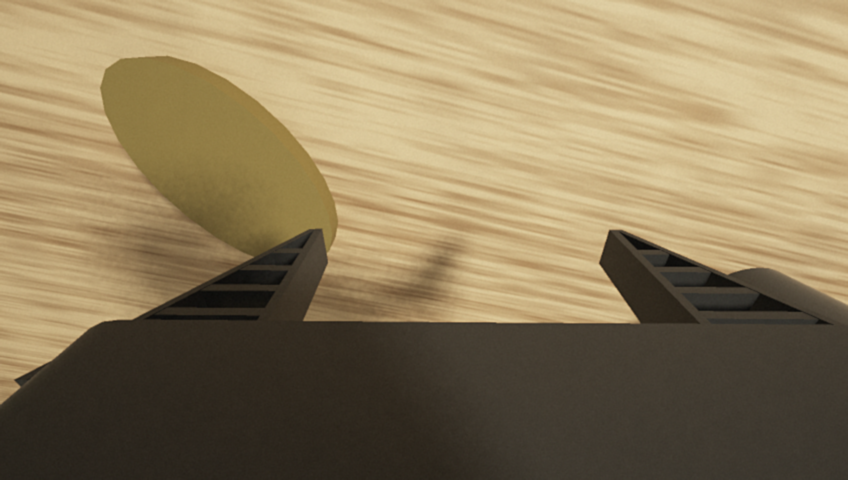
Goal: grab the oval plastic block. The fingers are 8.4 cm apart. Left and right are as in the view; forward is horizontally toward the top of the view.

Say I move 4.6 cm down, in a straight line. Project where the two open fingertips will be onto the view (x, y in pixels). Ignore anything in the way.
(354, 188) and (555, 188)

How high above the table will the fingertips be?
1.4 cm

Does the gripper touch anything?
No

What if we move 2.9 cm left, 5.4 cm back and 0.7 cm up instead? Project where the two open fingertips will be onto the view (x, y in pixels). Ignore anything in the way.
(263, 379) and (492, 382)

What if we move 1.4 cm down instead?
(336, 223) and (585, 224)

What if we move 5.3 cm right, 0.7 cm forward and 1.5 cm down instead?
(494, 204) and (753, 204)
